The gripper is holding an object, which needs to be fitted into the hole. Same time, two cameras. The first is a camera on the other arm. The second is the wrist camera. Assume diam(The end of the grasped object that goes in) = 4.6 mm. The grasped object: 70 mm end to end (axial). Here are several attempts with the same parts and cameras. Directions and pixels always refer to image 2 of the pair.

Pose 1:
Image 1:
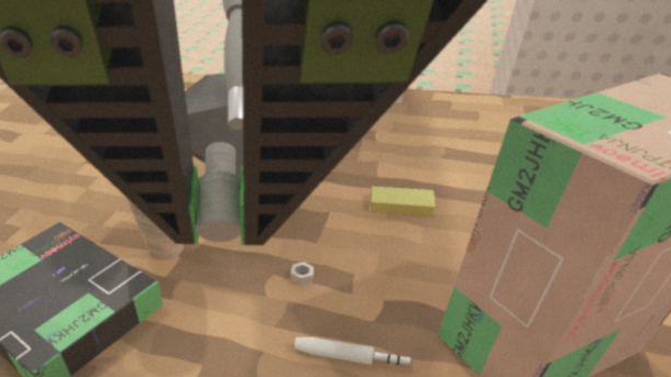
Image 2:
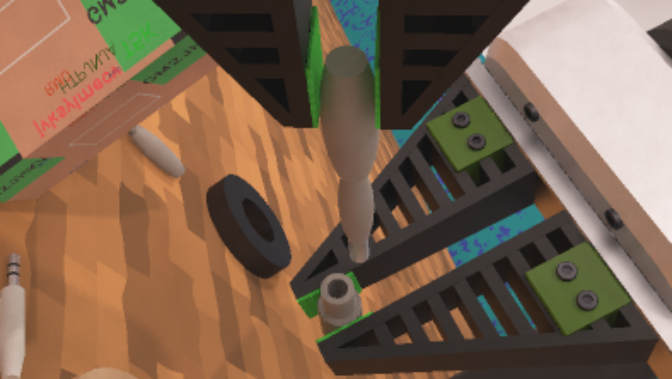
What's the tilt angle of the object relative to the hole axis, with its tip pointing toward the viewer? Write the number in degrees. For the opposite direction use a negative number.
0.0
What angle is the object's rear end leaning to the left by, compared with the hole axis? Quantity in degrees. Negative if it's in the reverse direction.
0.0
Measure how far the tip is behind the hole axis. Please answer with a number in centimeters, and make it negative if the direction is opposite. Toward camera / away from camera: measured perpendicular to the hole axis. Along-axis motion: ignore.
+0.70
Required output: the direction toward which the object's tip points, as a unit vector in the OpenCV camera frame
[0.06, 0.53, 0.84]
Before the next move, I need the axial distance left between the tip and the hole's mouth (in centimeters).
0.24

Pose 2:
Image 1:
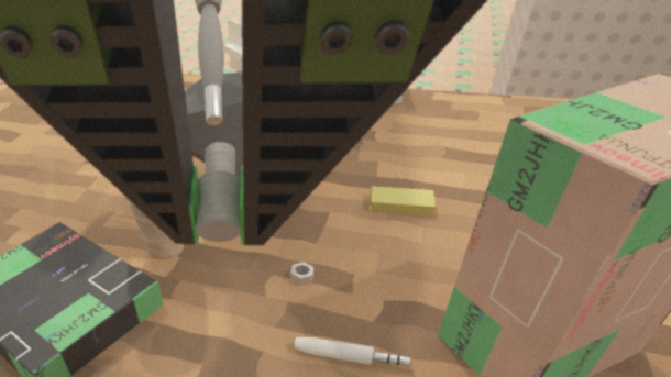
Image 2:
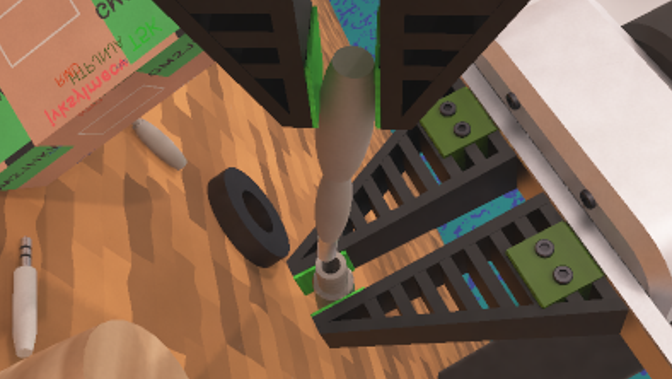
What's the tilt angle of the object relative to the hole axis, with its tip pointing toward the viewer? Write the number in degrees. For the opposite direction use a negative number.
-1.3
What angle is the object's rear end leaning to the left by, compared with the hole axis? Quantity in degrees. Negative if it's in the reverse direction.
-7.2
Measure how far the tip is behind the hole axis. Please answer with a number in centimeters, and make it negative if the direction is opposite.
-0.23
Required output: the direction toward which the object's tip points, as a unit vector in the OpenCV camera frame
[-0.07, 0.53, 0.85]
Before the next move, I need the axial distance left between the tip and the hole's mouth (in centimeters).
1.15

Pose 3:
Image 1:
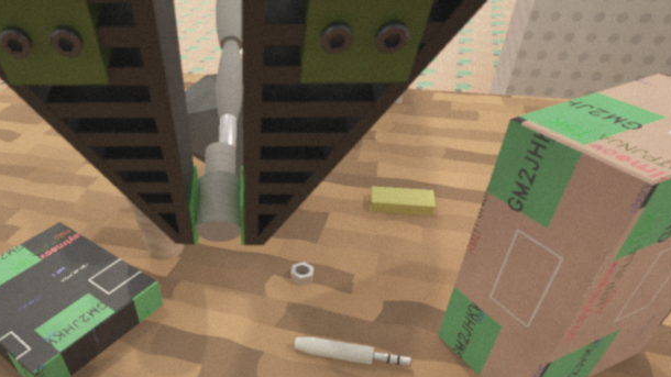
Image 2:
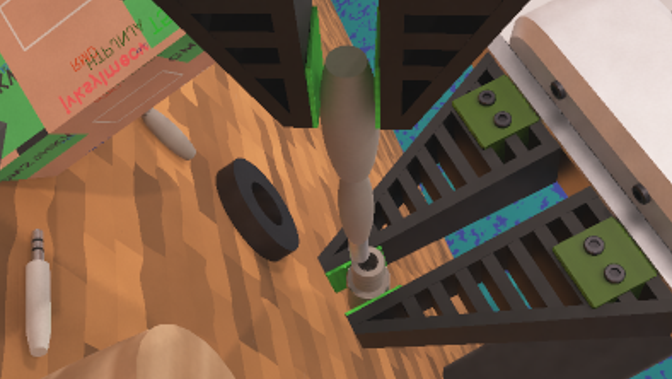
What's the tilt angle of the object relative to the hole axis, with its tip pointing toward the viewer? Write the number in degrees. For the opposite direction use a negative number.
+0.6
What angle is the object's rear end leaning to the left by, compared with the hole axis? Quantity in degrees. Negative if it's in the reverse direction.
+0.8
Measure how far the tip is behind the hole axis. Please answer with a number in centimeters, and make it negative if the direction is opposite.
+0.10
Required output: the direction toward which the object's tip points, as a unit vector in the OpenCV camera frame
[0.06, 0.53, 0.84]
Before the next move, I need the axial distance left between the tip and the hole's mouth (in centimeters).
0.18
